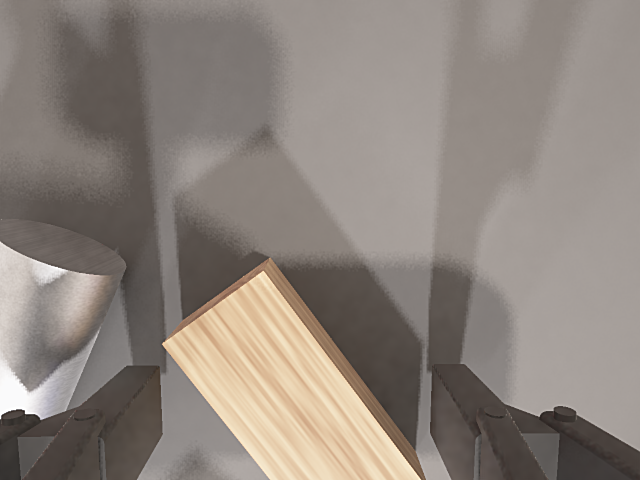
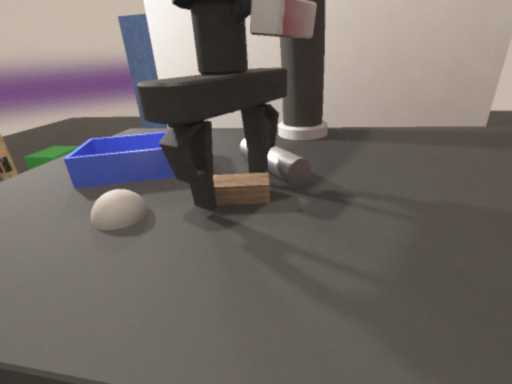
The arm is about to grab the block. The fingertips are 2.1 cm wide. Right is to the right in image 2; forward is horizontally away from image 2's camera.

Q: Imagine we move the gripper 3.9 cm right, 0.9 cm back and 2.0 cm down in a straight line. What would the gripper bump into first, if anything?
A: The solid steel rod
